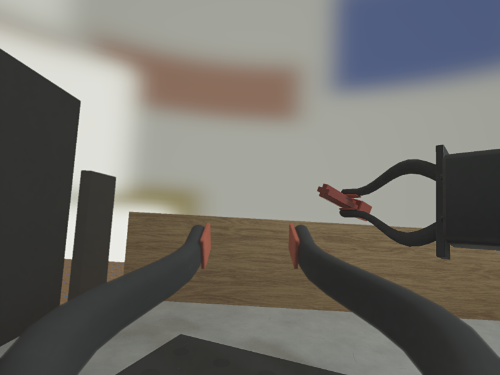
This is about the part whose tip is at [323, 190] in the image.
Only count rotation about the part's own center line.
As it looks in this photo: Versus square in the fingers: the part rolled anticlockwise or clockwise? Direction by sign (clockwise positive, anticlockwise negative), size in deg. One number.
18
